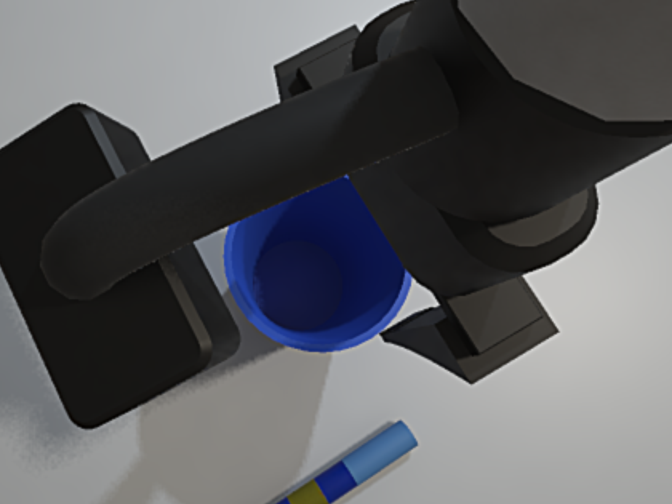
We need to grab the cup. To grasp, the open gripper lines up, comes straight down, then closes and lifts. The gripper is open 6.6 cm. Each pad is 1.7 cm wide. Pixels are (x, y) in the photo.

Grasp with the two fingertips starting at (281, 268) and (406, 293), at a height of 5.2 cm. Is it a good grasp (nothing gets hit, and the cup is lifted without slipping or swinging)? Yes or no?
Yes
